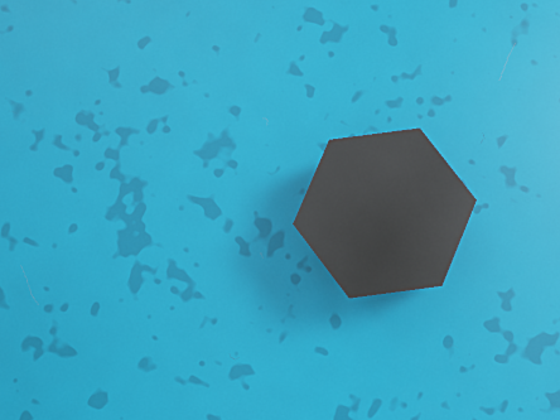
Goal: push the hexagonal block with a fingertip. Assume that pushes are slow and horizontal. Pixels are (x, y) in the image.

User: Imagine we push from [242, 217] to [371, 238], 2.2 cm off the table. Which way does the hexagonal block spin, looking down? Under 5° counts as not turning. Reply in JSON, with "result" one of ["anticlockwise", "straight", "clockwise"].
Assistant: {"result": "anticlockwise"}
